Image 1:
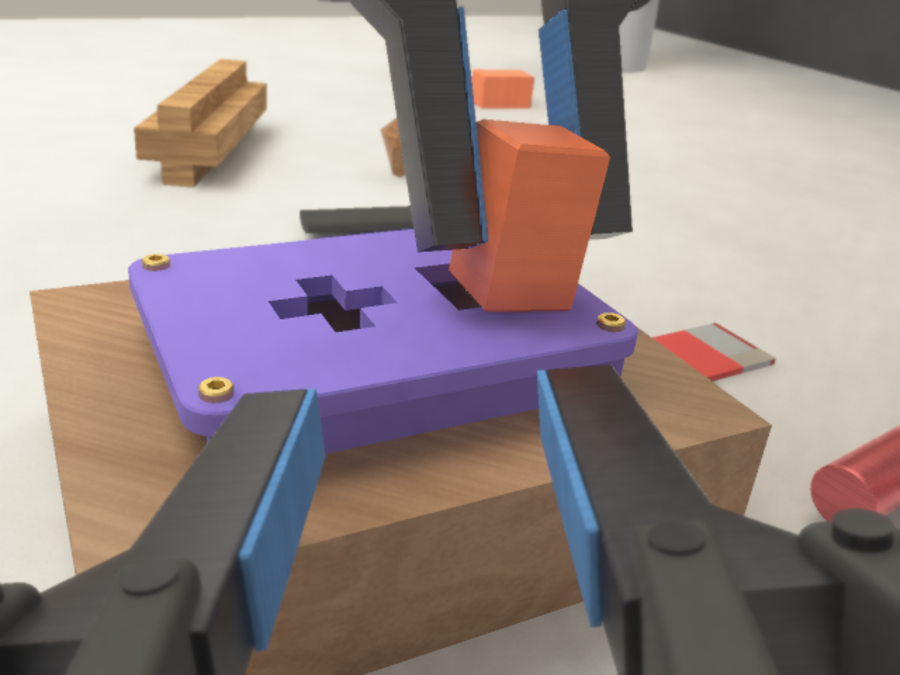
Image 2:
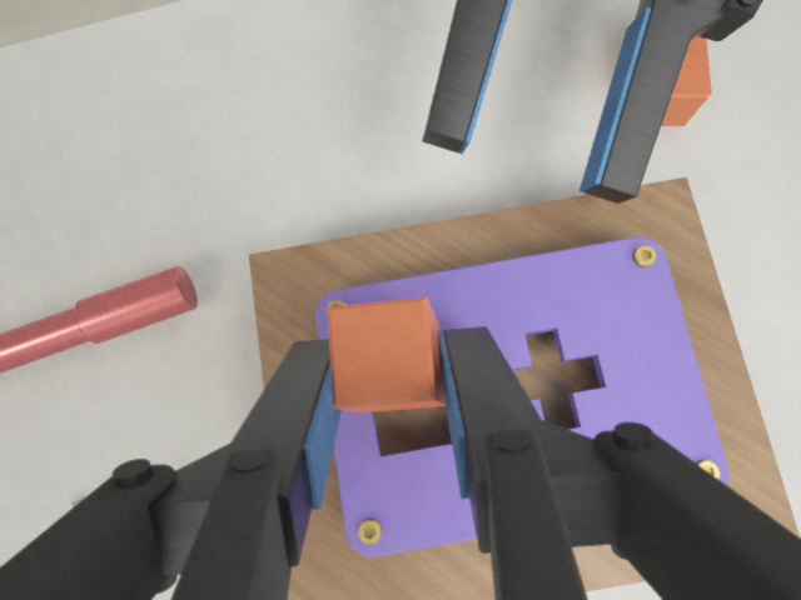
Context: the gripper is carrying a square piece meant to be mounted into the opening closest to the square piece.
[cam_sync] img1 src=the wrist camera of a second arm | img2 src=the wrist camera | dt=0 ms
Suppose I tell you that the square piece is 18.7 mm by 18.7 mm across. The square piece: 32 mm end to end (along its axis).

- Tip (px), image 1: (507, 293)
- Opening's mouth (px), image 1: (480, 282)
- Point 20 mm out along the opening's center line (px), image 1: (490, 189)
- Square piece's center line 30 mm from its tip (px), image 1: (539, 146)
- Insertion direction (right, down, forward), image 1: [-0.08, 0.88, 0.46]
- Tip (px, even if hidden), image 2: (403, 368)
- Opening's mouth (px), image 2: (416, 403)
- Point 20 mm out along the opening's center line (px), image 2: (414, 398)
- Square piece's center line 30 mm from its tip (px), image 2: (381, 353)
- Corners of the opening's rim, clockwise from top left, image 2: (365, 367), (452, 351), (469, 441), (379, 457)
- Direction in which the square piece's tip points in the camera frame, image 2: [0.14, 0.21, 0.97]
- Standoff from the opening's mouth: 1.1 mm
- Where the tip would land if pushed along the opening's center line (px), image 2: (403, 369)
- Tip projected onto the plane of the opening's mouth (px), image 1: (507, 298)
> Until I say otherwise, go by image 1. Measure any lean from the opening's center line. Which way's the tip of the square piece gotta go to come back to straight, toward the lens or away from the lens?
Away
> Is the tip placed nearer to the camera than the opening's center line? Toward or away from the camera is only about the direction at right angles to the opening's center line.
Yes
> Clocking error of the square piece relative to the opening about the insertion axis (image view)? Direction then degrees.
CW 6 deg
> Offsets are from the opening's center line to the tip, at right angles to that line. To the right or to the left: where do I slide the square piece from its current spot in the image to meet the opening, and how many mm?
To the left, 5.8 mm
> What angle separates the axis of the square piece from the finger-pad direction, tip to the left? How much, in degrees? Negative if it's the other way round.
6
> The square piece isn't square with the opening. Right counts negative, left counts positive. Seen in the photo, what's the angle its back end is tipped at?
-5°
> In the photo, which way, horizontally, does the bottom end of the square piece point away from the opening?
Left
